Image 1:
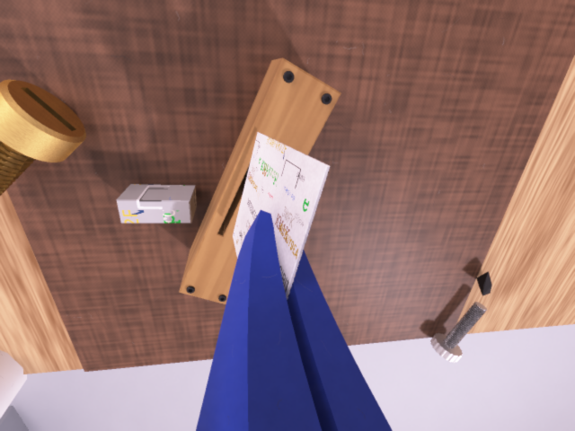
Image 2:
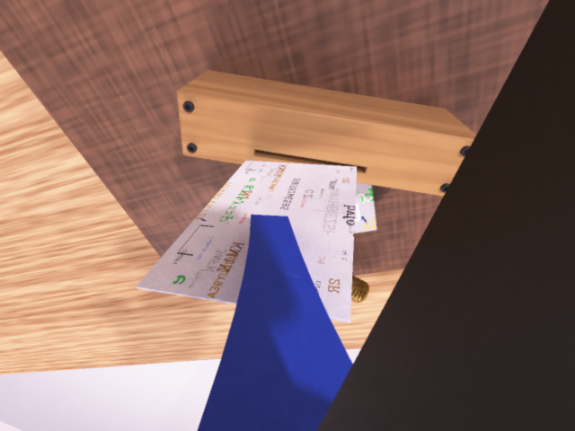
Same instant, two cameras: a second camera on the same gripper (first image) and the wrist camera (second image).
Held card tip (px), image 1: [245, 186]
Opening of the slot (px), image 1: [240, 191]
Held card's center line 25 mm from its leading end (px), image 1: [252, 201]
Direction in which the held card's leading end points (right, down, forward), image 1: [-0.25, -0.35, 0.90]
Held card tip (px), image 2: [299, 164]
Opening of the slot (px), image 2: [310, 161]
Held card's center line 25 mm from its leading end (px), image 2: [288, 187]
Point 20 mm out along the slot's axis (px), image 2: [309, 182]
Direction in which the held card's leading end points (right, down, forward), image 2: [0.21, -0.54, 0.81]
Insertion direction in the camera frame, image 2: [0.08, -0.61, 0.79]
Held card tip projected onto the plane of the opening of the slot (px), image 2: [299, 159]
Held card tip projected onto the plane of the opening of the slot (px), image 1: [245, 183]
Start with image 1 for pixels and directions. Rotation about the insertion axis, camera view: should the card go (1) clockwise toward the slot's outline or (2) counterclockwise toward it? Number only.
1
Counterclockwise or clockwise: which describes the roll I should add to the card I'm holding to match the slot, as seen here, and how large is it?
Clockwise, 10°.
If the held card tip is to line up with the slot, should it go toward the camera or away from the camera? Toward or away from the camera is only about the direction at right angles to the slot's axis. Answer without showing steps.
Away
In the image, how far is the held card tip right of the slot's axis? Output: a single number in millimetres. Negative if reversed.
2
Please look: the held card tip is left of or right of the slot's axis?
Right
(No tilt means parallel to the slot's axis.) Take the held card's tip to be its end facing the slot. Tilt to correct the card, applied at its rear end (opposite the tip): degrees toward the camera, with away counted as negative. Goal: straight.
-6°
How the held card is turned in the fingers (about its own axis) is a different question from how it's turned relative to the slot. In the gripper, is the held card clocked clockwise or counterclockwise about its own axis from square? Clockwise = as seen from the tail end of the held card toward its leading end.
Counterclockwise
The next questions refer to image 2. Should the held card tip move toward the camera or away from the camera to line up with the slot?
Away
